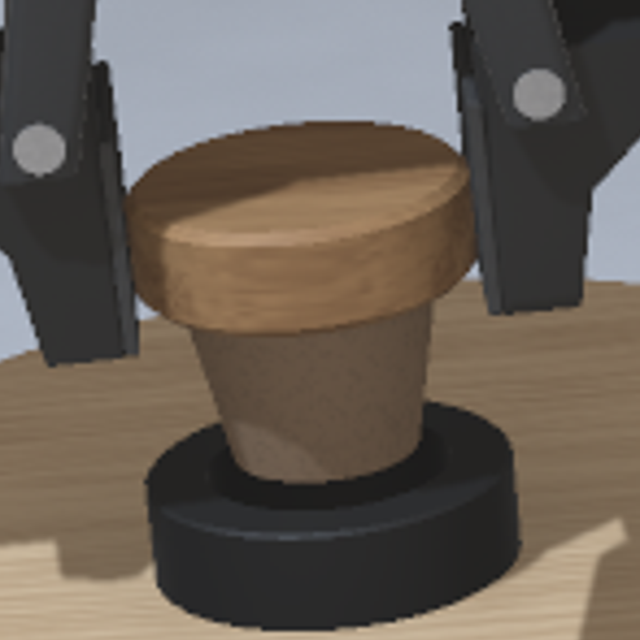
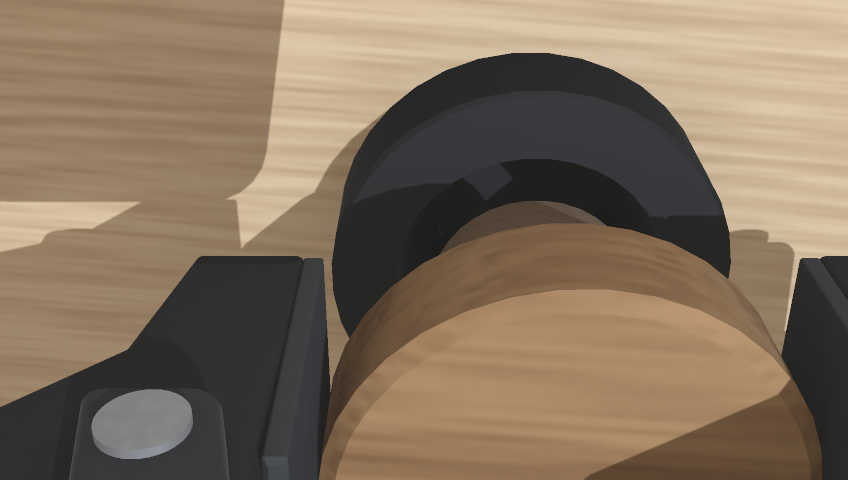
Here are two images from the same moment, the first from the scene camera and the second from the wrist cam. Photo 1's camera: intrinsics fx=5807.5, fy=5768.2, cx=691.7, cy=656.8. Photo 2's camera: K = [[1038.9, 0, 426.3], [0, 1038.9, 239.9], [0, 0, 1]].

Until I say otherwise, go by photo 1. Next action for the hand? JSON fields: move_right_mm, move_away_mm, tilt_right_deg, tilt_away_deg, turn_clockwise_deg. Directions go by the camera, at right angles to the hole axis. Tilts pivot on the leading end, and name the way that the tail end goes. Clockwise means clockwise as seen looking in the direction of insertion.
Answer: {"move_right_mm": 0.0, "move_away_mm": -0.1, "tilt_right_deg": 1, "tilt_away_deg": 0, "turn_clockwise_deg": 0}
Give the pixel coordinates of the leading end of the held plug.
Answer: (326, 445)
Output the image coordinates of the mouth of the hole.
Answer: (328, 463)
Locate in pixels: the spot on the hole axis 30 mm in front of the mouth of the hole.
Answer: (296, 159)
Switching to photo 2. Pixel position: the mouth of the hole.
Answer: (530, 280)
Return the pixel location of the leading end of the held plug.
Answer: (531, 292)
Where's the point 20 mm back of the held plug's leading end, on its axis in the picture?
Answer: (557, 444)
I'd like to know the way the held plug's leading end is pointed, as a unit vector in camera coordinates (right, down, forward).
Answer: [0.00, -0.47, 0.88]
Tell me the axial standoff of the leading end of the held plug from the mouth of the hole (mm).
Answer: 2 mm
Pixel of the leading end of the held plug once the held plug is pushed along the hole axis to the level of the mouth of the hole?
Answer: (530, 281)
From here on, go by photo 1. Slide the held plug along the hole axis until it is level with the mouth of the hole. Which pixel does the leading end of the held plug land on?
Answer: (328, 462)
